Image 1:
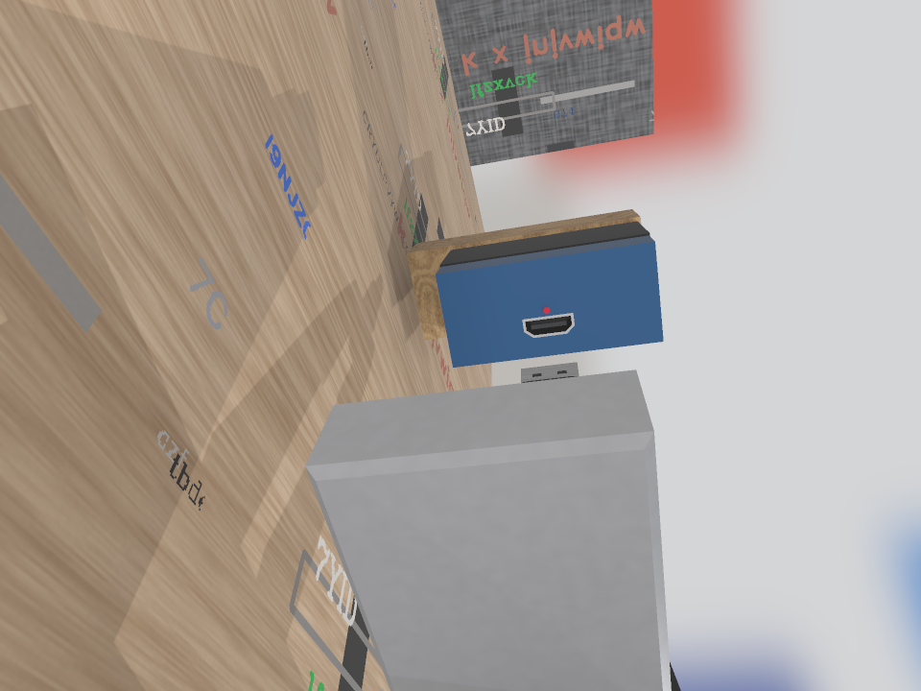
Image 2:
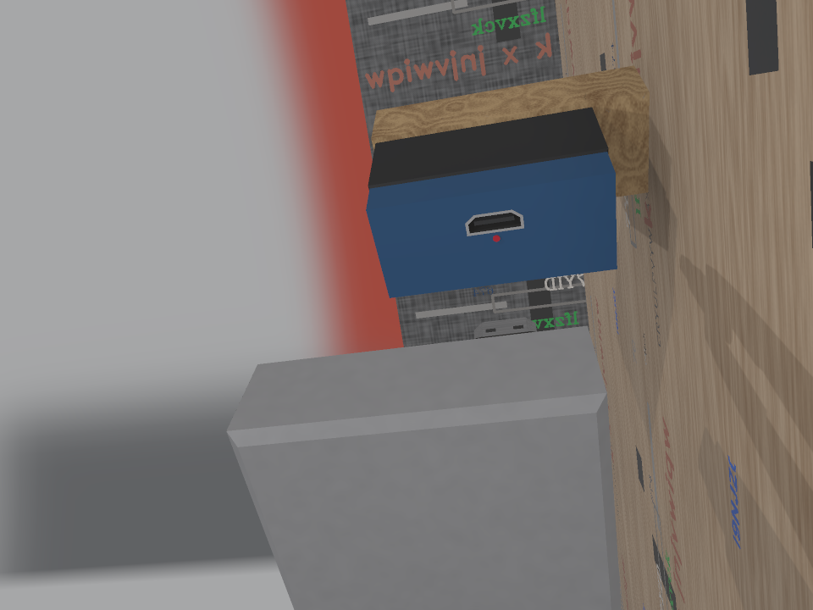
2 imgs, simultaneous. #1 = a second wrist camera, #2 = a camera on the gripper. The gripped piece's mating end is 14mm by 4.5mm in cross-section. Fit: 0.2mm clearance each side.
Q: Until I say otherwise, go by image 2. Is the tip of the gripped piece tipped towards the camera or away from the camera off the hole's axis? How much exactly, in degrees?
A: away, 10°
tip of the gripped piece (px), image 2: (504, 327)
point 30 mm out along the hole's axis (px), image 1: (550, 357)
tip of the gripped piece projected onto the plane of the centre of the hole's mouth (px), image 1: (548, 323)
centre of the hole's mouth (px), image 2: (494, 222)
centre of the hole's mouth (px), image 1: (548, 326)
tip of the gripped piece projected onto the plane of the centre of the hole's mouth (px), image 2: (494, 225)
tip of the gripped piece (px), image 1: (550, 372)
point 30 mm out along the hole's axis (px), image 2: (500, 287)
